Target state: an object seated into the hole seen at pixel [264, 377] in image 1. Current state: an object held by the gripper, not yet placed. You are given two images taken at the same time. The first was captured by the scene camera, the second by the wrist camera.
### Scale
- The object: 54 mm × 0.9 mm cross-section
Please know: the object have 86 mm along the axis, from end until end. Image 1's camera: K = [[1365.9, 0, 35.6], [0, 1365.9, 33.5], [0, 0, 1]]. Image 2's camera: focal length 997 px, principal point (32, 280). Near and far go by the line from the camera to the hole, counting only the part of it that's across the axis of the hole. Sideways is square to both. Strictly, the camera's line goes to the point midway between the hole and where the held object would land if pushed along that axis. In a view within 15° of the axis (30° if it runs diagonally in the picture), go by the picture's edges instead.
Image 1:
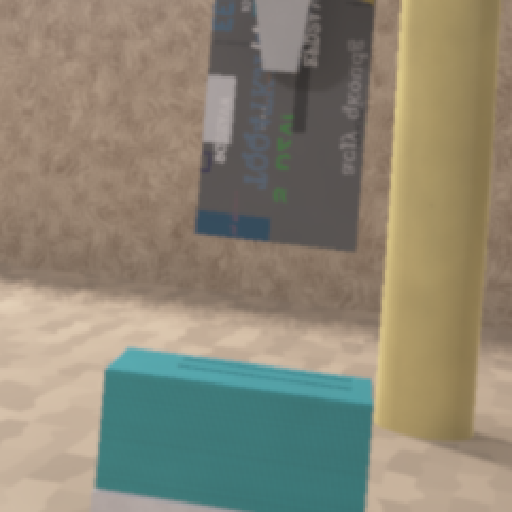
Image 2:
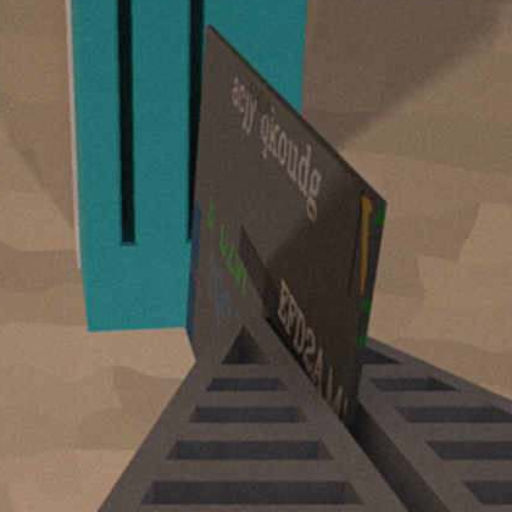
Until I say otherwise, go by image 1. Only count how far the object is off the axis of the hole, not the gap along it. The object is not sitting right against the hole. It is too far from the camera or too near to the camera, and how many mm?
Too far from the camera, by 6.4 mm.
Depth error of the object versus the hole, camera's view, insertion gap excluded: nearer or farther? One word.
farther
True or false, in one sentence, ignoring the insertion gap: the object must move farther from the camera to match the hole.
False, it must not move farther from the camera.
